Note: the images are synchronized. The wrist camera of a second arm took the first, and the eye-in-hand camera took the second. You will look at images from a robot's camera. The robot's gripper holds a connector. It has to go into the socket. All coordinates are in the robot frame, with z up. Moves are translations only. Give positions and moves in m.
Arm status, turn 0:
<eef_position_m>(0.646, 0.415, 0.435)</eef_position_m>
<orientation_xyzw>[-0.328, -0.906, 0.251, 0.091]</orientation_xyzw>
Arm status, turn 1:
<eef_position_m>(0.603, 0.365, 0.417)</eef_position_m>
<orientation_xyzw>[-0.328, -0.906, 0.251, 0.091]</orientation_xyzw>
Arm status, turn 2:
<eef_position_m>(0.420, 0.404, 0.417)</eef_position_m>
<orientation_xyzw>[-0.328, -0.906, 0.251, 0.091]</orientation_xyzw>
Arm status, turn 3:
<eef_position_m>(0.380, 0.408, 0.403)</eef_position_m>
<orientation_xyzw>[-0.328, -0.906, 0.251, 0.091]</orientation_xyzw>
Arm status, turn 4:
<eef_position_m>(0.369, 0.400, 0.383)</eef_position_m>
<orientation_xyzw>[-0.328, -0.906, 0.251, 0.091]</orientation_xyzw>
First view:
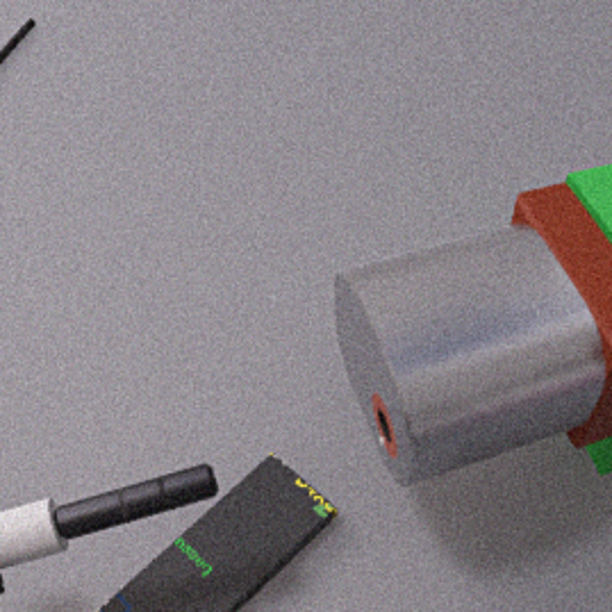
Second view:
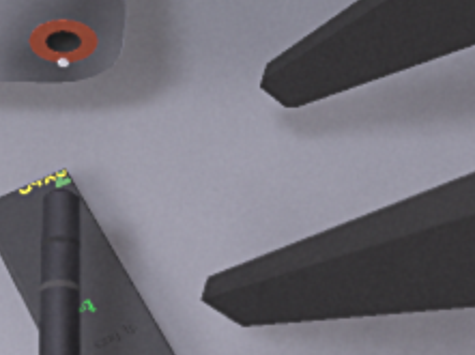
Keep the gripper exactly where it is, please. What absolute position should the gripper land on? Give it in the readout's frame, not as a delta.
(0.369, 0.400, 0.383)
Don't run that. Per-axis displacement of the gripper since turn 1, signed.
(-0.234, 0.035, -0.034)
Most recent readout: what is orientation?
[-0.328, -0.906, 0.251, 0.091]
